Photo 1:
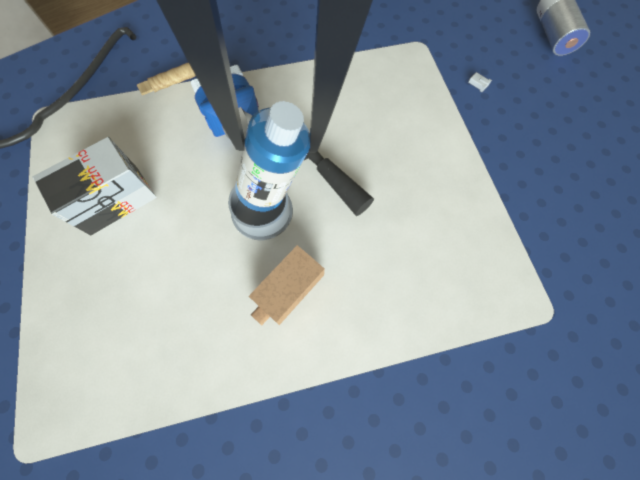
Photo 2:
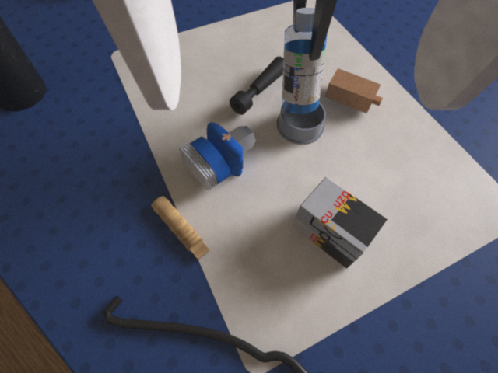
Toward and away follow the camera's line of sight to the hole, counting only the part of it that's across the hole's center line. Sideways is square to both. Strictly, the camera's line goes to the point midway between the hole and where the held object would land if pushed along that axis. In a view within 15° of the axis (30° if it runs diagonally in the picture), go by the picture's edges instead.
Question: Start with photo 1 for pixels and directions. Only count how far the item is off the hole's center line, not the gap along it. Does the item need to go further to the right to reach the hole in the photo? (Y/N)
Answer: N
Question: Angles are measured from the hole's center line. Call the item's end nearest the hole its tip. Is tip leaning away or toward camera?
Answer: away
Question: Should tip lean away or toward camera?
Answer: toward
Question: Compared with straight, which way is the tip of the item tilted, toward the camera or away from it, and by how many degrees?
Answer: Away from the camera, 7°
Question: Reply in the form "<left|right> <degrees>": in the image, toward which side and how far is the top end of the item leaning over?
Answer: right 17
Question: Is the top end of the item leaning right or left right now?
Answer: Right
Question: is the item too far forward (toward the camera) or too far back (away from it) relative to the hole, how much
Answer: too far back, 2.8 mm
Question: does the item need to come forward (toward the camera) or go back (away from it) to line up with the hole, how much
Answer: forward, 2.8 mm
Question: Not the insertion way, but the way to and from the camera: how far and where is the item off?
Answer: 2.8 mm too far from the camera
